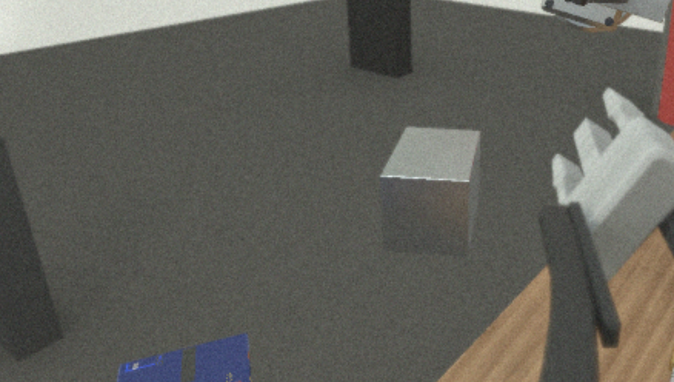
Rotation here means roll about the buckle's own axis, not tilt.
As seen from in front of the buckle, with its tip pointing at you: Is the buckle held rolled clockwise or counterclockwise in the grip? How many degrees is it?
31.9° counterclockwise
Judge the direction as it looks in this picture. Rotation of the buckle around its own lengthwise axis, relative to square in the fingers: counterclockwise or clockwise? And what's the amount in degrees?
31.9° clockwise
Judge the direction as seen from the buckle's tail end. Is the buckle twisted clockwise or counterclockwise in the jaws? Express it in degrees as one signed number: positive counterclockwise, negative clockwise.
-31.9
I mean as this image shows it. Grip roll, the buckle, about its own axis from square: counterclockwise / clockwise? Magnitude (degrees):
31.9° clockwise
